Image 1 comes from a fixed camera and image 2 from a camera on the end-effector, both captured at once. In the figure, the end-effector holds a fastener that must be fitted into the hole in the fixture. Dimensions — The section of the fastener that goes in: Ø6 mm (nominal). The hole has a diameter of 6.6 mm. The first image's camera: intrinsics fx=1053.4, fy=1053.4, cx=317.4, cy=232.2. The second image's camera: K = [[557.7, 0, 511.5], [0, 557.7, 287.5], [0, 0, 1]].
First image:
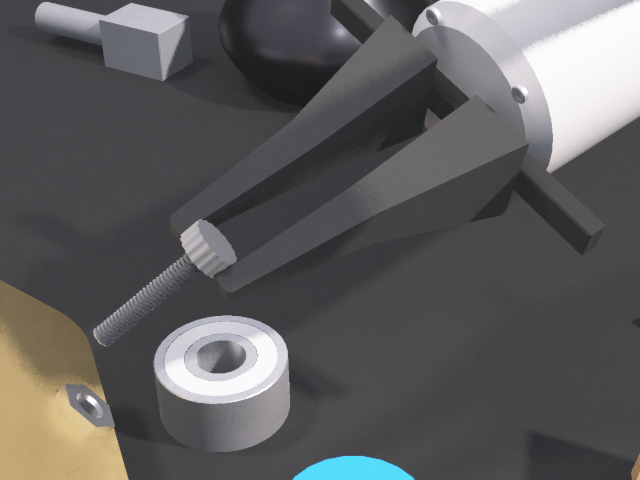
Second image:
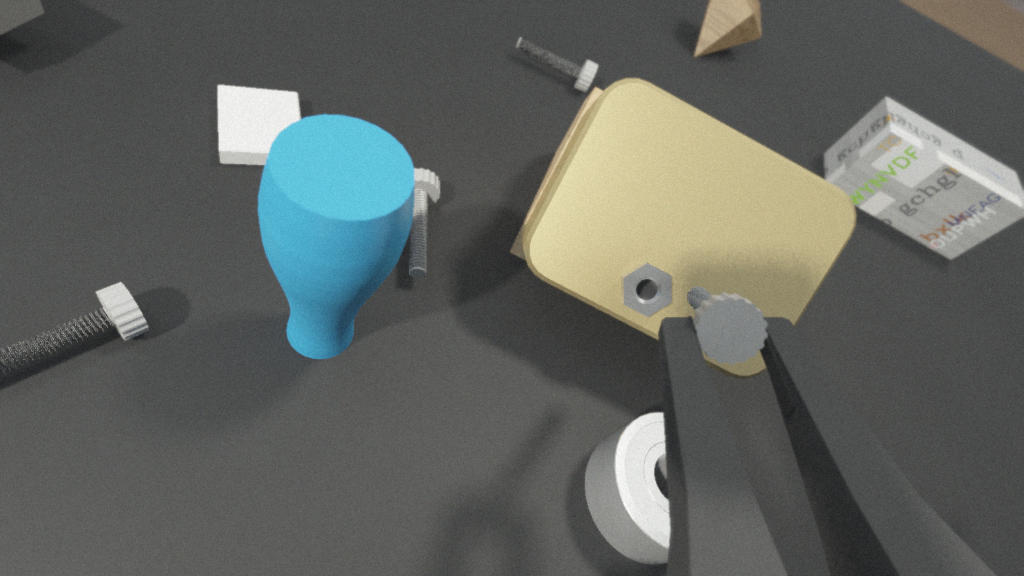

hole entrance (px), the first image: (90, 405)
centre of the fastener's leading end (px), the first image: (101, 337)
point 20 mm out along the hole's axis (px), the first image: (140, 350)
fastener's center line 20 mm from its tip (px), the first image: (157, 291)
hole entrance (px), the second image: (647, 290)
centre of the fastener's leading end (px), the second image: (697, 296)
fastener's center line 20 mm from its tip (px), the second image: (711, 311)
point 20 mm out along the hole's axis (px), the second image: (665, 302)
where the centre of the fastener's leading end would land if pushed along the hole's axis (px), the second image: (682, 288)
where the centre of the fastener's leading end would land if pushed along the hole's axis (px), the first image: (67, 374)
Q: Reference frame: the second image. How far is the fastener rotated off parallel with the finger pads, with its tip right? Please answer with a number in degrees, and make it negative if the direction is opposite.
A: +9
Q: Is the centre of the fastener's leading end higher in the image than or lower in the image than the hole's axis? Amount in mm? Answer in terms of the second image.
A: 1 mm higher
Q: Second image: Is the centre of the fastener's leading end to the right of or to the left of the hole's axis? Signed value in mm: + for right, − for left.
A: +11
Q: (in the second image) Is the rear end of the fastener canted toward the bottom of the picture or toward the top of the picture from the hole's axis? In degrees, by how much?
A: 0°
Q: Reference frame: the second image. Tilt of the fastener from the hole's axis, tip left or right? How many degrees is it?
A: 9° right
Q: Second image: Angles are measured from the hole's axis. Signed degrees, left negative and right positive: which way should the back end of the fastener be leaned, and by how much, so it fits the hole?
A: +9°
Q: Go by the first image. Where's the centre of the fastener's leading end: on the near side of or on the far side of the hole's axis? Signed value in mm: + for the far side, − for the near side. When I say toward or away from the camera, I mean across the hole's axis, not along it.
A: +5
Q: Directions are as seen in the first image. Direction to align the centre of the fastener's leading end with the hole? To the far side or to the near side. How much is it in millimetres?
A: 5 mm to the near side
